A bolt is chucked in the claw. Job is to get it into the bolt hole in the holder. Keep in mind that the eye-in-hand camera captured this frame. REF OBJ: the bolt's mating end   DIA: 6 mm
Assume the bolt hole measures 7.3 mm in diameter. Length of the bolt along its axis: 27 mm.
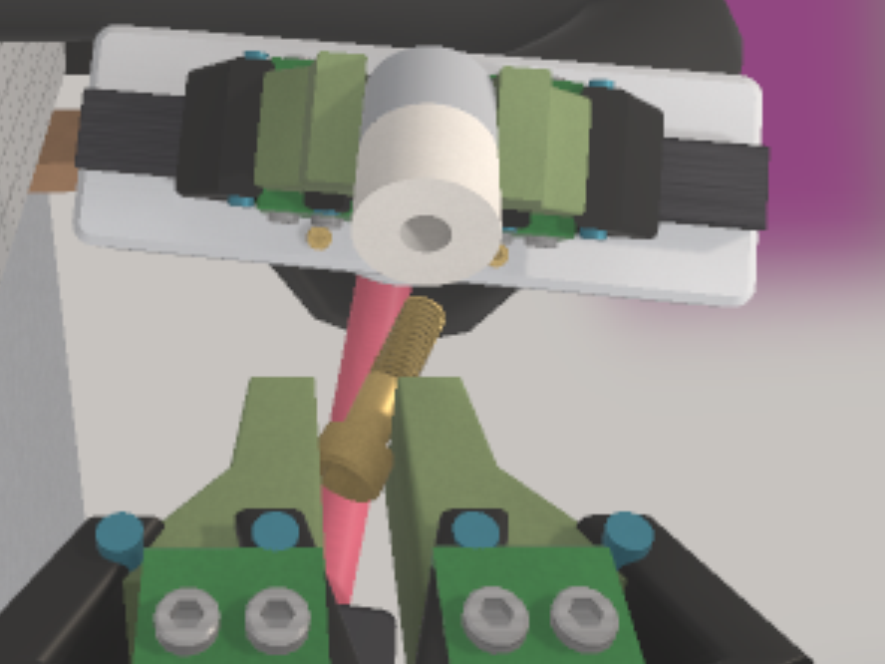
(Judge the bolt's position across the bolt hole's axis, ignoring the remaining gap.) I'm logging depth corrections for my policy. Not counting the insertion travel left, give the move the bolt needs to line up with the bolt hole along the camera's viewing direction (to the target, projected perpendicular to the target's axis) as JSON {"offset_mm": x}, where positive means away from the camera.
{"offset_mm": -1.4}
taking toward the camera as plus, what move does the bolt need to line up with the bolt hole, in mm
+1.4 mm
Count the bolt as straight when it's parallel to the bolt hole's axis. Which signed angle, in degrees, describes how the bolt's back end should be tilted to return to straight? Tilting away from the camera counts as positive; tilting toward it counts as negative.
-6°
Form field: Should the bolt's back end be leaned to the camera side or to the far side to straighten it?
The back end should be leaned 6° to the camera side.
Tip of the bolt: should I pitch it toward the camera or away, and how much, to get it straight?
Away, 6°
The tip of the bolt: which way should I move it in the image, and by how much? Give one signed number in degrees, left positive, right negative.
20°
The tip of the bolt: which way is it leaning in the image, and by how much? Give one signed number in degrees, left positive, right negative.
-20°
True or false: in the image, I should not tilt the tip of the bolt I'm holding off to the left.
False
